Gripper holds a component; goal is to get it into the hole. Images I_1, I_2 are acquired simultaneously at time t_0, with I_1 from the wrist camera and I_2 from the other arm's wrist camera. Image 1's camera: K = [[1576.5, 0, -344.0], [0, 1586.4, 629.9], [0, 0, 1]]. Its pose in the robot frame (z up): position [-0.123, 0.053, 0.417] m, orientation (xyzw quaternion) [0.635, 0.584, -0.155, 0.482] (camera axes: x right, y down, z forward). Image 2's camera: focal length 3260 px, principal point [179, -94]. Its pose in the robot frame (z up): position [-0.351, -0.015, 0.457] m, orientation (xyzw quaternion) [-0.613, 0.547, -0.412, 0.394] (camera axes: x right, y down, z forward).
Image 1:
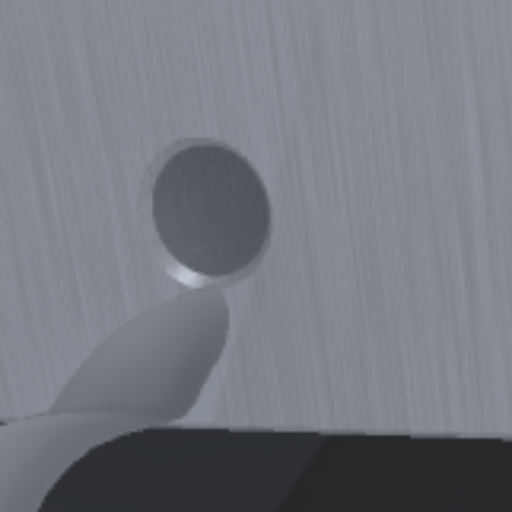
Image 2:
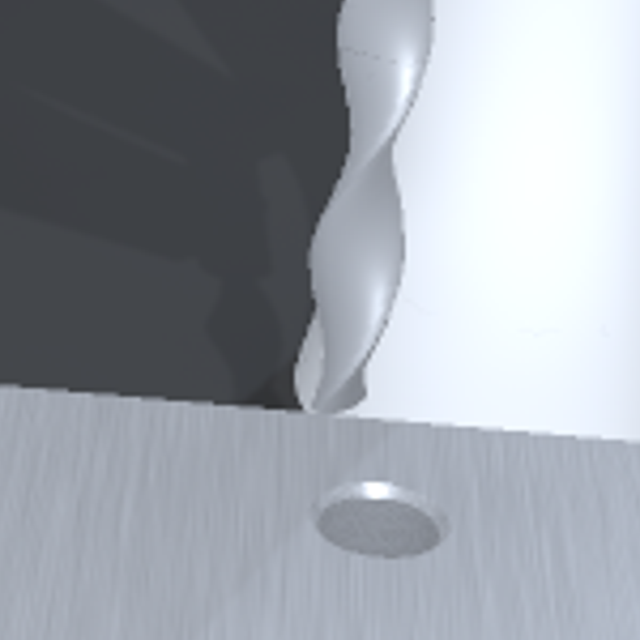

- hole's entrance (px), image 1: [202, 215]
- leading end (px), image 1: [205, 331]
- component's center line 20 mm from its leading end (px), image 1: [45, 451]
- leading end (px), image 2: [339, 399]
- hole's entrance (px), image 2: [379, 519]
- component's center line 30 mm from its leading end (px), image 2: [378, 86]
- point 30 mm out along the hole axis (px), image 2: [412, 220]
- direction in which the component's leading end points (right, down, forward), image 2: [-0.10, 0.96, 0.25]
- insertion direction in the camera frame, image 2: [-0.07, 0.93, 0.35]
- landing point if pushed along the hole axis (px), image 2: [331, 474]
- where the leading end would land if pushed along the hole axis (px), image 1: [261, 299]

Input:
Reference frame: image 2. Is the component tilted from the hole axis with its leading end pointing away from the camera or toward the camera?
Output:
toward

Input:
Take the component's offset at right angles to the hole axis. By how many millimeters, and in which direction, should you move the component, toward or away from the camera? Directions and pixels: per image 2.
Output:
7.0 mm toward the camera

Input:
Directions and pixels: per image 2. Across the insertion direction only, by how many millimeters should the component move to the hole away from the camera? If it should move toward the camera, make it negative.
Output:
-7.0 mm

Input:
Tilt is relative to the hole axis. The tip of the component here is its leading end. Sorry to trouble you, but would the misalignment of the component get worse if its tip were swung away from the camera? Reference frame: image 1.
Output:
No

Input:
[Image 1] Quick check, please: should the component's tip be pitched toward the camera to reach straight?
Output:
No
